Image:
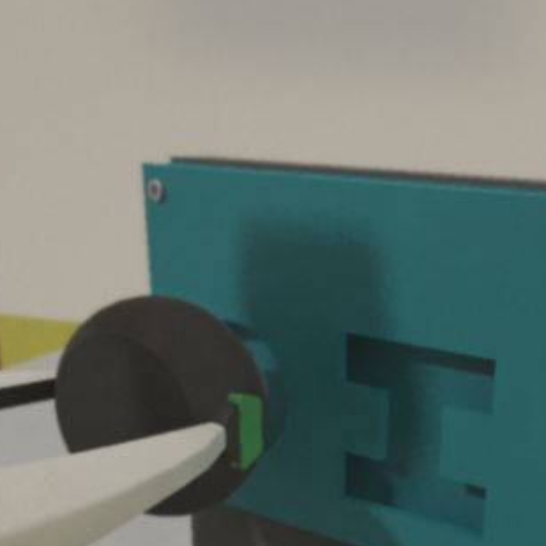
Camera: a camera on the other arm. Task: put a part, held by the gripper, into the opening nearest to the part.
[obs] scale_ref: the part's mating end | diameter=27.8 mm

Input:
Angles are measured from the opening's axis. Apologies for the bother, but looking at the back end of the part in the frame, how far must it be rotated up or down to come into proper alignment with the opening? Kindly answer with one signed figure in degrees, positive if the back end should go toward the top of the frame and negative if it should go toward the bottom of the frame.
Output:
+3°
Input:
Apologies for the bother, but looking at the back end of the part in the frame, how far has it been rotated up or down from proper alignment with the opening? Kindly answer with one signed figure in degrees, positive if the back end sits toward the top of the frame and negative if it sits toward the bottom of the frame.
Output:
-3°
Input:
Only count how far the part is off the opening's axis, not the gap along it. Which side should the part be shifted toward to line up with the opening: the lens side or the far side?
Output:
the far side
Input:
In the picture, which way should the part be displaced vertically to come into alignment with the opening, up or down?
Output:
Down
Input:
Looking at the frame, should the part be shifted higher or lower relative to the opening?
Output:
Lower
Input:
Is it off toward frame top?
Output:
Yes
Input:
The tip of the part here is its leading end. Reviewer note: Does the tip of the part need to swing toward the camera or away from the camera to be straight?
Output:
The tip needs to swing 8° toward the camera.
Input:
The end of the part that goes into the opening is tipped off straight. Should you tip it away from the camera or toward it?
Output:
toward
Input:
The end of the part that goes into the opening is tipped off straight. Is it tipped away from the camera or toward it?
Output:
away
